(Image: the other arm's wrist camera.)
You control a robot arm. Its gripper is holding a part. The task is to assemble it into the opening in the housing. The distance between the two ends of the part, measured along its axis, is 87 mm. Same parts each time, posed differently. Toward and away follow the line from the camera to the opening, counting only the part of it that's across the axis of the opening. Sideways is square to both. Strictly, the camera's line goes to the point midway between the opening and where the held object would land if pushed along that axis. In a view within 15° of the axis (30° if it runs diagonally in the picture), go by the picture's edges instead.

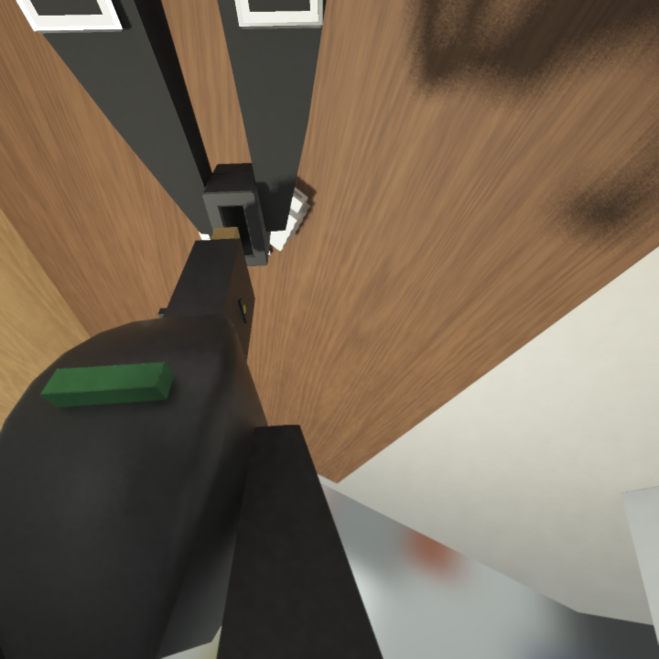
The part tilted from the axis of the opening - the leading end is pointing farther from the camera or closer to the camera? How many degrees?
0°
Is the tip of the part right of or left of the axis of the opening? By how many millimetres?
0.0 mm
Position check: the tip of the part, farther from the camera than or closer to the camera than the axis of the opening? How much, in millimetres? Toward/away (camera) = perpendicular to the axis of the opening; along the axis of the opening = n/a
0.0 mm
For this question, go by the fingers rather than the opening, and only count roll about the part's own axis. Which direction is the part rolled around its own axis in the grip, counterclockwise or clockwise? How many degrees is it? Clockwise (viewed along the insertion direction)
0°
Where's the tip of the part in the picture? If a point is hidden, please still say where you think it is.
x=234, y=246
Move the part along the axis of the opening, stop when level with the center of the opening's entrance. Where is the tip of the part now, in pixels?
x=237, y=233

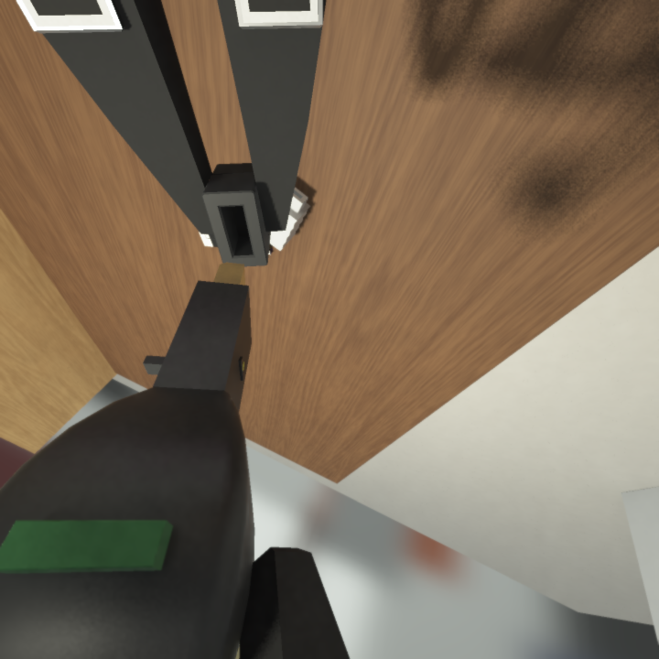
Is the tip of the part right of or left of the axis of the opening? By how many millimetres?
2.9 mm right
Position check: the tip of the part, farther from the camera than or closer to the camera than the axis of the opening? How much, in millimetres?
1.7 mm farther
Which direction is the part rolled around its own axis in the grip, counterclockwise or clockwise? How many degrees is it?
29° counterclockwise
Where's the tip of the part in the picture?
x=237, y=281
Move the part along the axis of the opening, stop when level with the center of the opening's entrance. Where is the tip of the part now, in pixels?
x=245, y=240

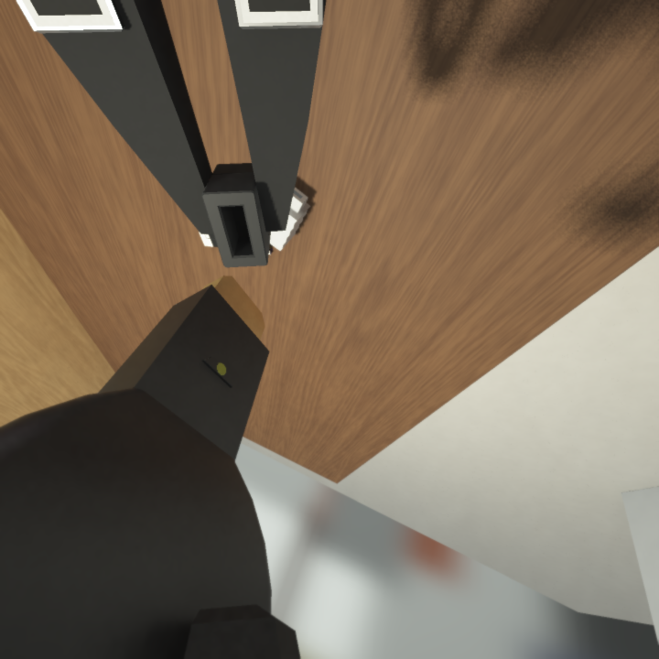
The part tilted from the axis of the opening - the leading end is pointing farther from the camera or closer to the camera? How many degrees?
6° farther
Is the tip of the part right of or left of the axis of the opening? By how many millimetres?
4.7 mm right
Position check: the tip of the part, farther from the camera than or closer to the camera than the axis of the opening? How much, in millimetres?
0.6 mm farther
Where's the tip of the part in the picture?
x=240, y=298
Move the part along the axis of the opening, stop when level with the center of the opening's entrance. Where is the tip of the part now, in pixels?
x=251, y=239

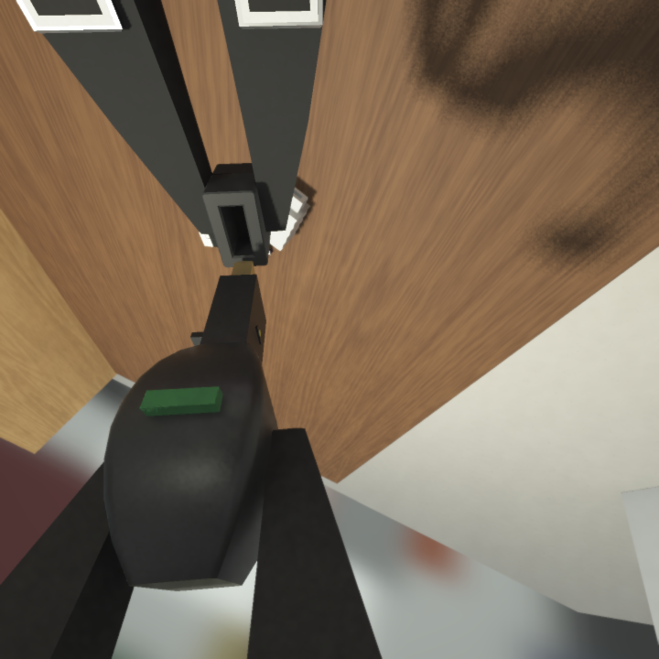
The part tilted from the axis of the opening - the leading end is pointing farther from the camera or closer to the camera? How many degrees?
0°
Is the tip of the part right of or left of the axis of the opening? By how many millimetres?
6.5 mm right
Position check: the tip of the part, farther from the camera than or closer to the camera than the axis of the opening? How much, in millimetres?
14.7 mm farther
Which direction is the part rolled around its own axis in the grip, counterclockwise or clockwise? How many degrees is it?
4° clockwise
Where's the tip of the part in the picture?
x=249, y=275
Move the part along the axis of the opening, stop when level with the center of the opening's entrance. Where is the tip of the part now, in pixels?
x=249, y=273

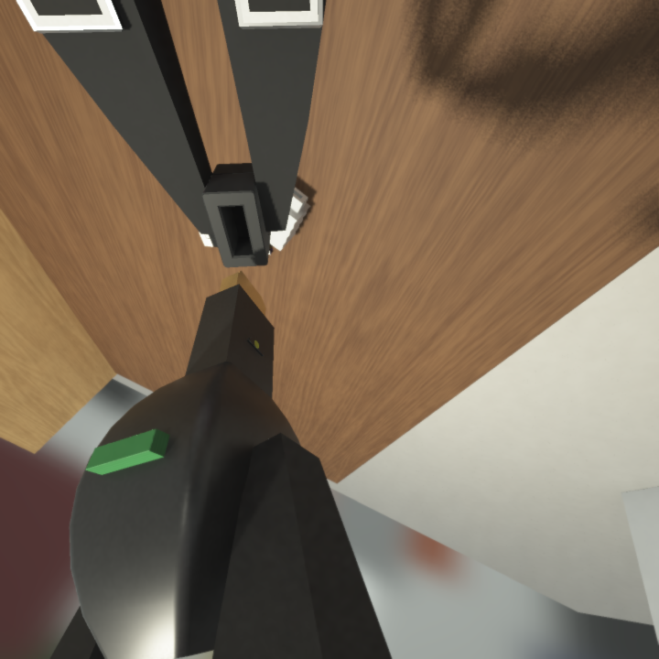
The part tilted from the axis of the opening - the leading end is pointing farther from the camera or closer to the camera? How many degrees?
1° farther
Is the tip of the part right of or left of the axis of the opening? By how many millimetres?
6.1 mm right
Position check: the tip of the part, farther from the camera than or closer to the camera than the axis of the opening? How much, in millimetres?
13.9 mm farther
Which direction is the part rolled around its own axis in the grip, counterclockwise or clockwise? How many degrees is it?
13° clockwise
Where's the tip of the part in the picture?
x=246, y=286
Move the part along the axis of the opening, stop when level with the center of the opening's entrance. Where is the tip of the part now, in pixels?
x=248, y=271

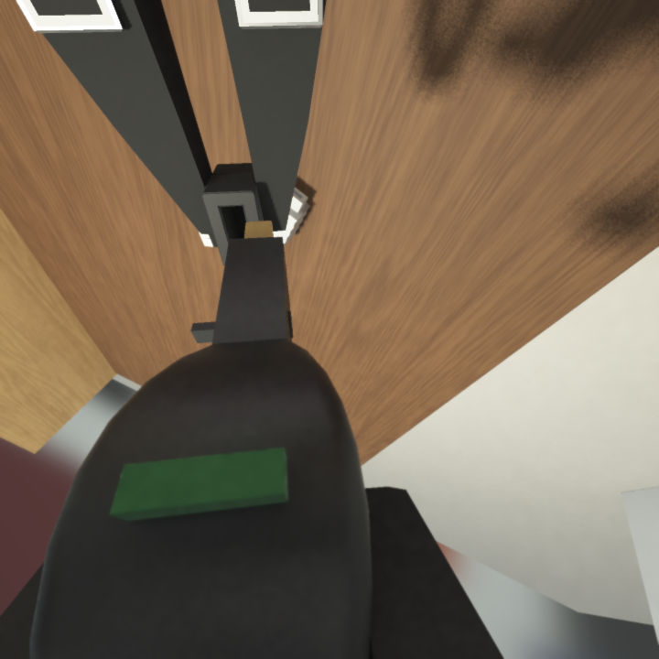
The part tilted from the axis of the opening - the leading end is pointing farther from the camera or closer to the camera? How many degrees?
2° closer
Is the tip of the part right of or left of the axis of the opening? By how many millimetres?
7.8 mm right
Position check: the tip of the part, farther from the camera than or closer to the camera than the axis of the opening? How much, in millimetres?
10.7 mm closer
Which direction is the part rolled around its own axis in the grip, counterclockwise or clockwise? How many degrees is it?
0°
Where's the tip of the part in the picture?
x=264, y=242
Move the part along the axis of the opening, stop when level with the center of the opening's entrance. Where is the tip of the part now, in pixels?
x=268, y=210

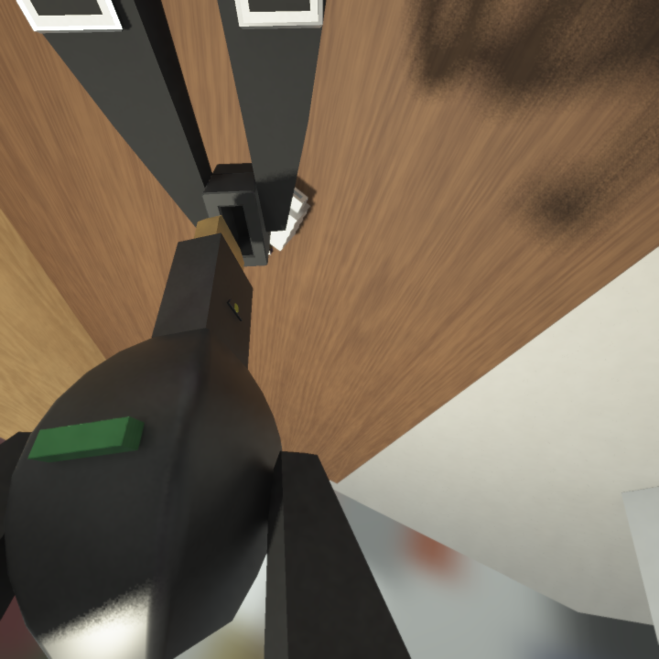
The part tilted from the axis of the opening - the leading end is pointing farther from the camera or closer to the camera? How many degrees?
8° closer
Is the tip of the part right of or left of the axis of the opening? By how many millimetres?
3.7 mm left
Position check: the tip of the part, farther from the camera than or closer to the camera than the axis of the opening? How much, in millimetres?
3.0 mm closer
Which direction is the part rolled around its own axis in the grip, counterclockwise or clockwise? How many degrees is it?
30° counterclockwise
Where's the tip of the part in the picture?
x=224, y=234
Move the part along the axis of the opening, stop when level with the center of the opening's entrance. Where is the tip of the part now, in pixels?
x=228, y=221

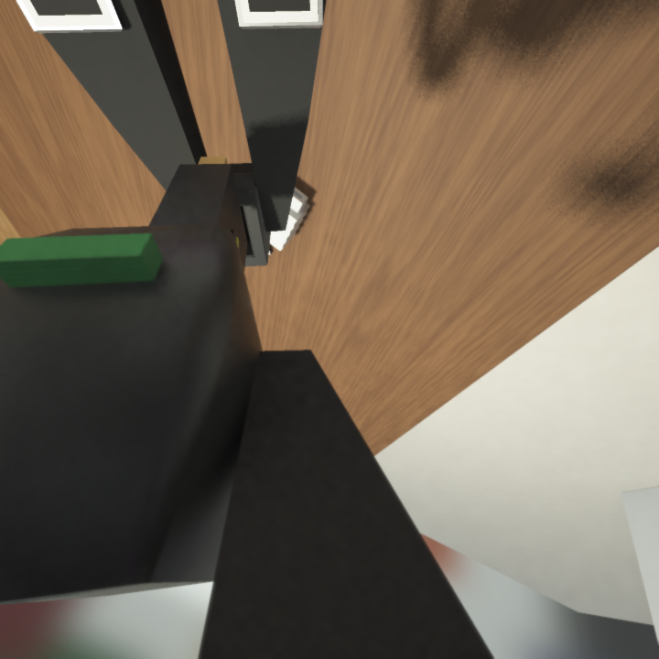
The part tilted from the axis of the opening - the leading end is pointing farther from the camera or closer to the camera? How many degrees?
2° closer
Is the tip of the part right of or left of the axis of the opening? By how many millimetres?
7.9 mm left
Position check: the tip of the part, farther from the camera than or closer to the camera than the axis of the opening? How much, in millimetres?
14.7 mm closer
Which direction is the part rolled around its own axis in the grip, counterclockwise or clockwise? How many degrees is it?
1° counterclockwise
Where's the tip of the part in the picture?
x=223, y=183
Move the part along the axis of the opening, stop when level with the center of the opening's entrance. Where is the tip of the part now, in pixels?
x=225, y=179
